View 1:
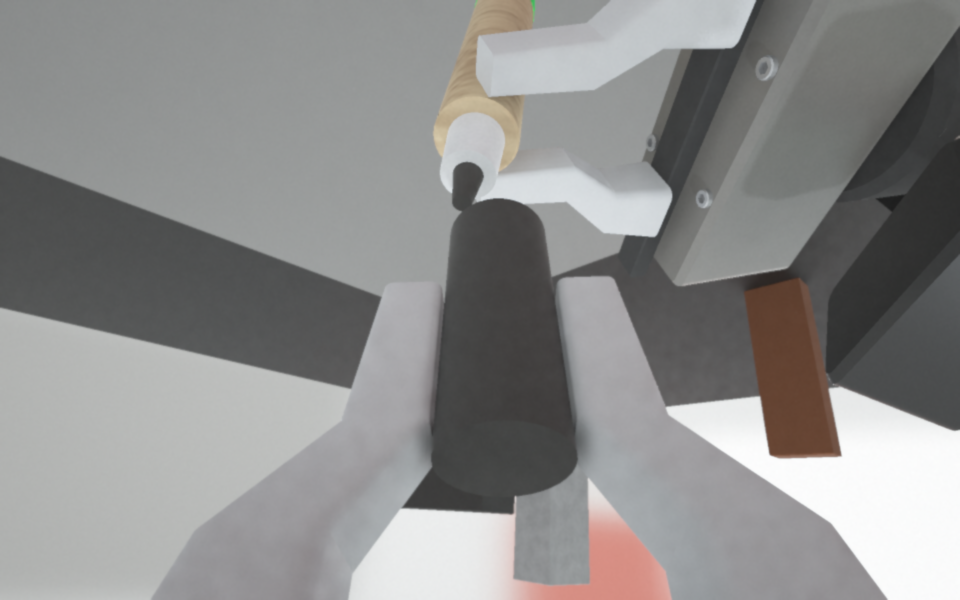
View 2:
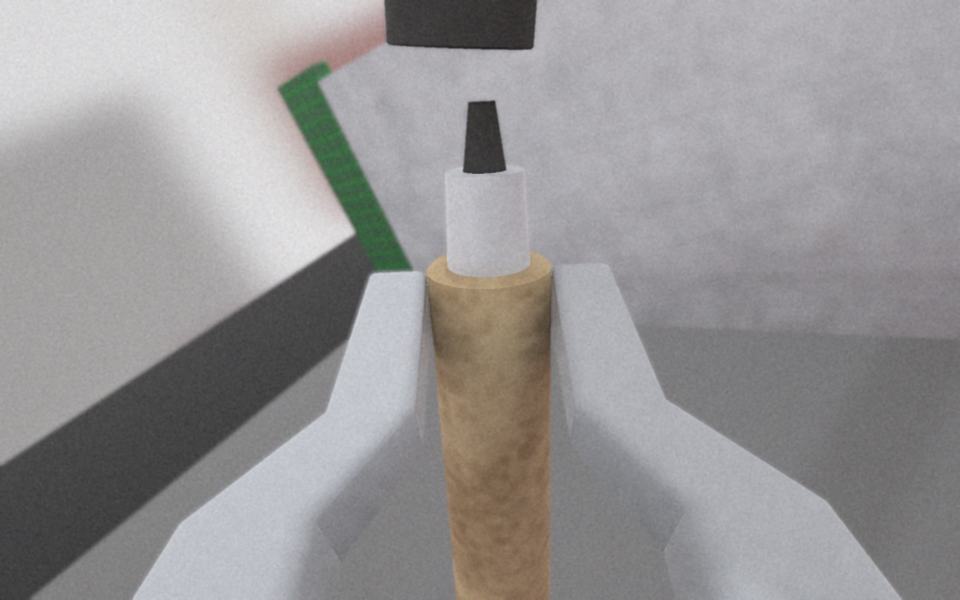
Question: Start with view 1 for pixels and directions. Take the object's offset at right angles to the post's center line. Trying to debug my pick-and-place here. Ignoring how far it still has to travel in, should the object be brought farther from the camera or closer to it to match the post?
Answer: Closer
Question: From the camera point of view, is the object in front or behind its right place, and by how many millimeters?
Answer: Behind, 1.7 mm
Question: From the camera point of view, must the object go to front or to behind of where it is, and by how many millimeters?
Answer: To front, 1.7 mm
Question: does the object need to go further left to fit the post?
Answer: yes
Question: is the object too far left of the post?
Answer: no
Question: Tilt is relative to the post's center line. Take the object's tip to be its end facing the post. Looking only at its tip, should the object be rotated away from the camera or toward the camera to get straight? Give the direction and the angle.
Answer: Toward the camera, 4.8°
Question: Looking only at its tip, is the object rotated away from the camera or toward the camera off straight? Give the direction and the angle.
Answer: Away from the camera, 4.8°
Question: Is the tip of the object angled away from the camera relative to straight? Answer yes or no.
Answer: yes
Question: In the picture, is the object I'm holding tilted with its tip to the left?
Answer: Yes
